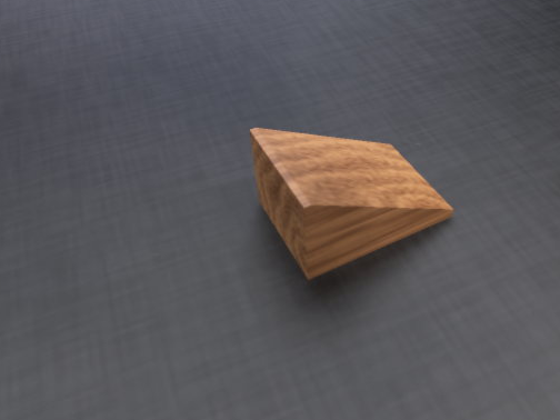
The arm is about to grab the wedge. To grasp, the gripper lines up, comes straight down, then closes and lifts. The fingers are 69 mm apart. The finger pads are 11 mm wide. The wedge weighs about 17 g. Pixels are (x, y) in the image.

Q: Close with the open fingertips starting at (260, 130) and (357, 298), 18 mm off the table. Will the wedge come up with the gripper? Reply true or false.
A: true
